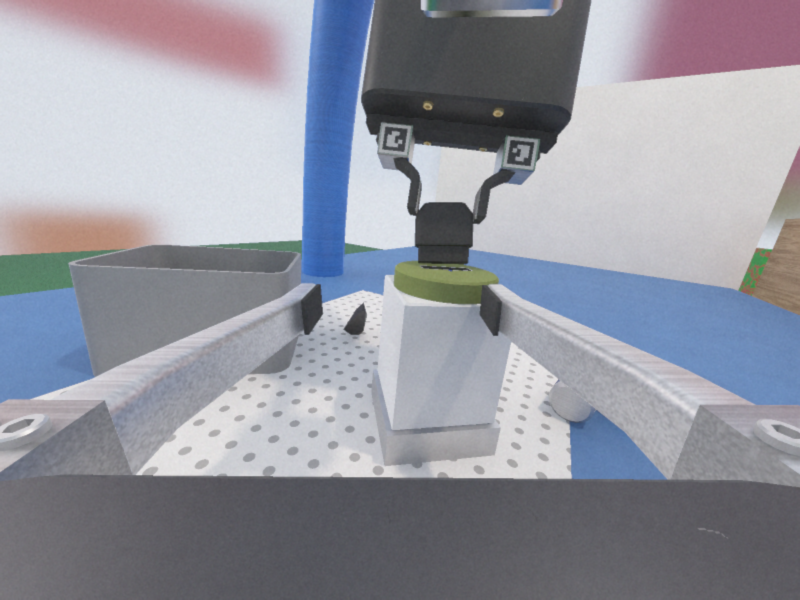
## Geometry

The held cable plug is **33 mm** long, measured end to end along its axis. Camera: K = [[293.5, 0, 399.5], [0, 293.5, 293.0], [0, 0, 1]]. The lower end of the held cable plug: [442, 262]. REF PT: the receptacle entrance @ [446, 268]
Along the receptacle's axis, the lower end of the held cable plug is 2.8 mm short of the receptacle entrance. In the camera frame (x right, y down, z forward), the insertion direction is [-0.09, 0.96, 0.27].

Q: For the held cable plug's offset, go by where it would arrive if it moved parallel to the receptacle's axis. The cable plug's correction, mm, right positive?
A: 2.2 mm
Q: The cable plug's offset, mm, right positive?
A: -2.2 mm
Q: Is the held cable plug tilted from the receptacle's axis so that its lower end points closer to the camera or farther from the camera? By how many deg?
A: Closer, 19°
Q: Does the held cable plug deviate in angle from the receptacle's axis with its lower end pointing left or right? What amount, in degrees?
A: Right, 6°
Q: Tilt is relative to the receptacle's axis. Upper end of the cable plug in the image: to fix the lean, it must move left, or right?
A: right
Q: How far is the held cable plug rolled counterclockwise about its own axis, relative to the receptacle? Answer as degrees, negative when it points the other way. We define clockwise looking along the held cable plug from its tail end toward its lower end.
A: -19
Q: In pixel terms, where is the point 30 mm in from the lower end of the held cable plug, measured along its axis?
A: [444, 209]
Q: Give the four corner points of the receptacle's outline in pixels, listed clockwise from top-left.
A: [420, 265], [466, 268], [472, 271], [423, 268]
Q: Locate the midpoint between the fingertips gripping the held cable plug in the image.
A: [444, 218]
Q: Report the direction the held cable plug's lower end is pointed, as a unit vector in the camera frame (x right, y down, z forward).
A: [-0.04, 1.00, -0.07]
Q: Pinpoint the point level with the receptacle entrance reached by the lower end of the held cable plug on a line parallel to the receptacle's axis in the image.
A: [442, 267]
